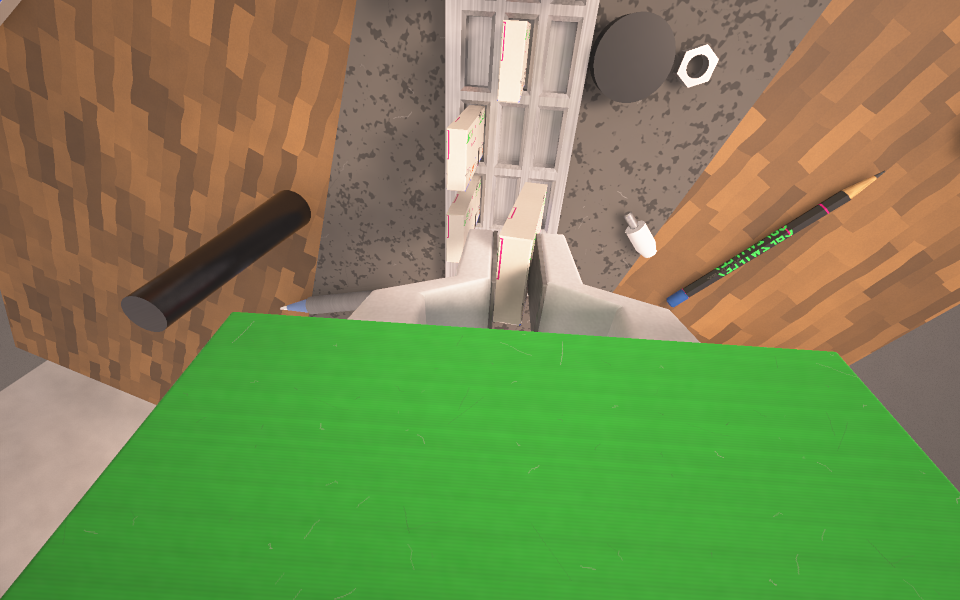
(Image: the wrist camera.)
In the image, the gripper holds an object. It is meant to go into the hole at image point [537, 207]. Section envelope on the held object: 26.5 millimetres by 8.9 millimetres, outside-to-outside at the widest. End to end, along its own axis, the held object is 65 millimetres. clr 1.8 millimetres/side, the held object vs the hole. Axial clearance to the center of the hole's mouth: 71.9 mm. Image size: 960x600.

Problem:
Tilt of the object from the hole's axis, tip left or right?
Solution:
Right

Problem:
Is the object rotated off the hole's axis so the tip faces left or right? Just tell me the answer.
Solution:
Right

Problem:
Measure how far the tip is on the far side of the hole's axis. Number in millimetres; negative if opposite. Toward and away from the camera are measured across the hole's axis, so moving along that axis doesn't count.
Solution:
-24.3

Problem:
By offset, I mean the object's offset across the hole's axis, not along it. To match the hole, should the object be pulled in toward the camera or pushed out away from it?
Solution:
Pushed out

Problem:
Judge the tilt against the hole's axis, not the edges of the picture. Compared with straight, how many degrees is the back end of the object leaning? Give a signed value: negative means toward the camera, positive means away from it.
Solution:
-5.9°

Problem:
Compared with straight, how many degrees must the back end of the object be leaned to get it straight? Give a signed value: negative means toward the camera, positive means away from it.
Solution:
+5.9°
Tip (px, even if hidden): (532, 215)
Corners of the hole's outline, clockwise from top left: (530, 181), (552, 183), (544, 230), (524, 228)
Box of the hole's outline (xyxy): [524, 181, 552, 230]
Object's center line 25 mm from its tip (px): (525, 235)
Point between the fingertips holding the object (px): (513, 260)
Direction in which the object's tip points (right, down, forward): [0.21, -0.48, 0.85]
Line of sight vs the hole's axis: 21.2°
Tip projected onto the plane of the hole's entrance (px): (534, 166)
